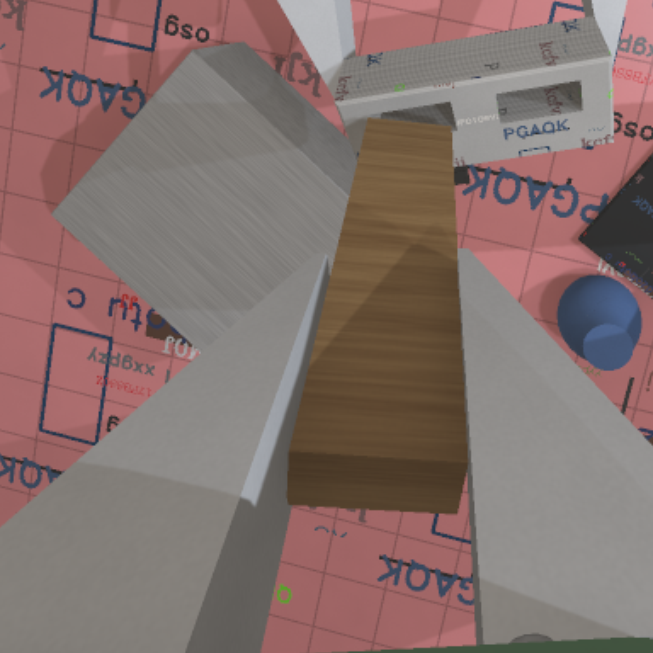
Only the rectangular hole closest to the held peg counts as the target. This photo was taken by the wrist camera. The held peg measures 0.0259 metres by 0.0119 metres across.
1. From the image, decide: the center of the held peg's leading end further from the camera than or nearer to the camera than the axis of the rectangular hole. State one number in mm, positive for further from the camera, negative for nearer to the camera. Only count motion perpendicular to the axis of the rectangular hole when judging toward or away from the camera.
+3
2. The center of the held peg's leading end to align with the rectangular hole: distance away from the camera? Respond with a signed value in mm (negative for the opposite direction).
-3
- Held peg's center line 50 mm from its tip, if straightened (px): [401, 279]
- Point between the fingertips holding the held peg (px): [394, 280]
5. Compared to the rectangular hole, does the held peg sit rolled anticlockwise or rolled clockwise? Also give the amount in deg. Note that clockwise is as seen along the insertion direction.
Clockwise, 18 deg
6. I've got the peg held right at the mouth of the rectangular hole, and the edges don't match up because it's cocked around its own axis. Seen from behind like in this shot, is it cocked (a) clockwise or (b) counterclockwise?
a
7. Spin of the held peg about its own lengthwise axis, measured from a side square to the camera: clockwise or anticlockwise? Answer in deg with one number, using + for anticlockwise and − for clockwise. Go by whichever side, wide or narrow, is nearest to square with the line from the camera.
-1
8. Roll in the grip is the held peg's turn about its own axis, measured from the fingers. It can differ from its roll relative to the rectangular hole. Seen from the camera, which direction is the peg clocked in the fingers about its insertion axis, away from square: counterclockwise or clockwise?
clockwise
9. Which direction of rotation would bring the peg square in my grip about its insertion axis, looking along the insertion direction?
Counterclockwise
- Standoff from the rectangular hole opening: 5 mm
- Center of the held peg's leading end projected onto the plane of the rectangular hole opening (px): [408, 128]
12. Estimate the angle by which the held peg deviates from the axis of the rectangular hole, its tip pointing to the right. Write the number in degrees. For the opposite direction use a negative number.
+1
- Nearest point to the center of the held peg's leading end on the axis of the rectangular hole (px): [412, 132]
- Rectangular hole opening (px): [413, 123]
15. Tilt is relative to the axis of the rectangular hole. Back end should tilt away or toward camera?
away
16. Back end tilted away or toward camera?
toward
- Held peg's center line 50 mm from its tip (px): [398, 243]
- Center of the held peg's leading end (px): [407, 138]
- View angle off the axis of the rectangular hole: 41 deg
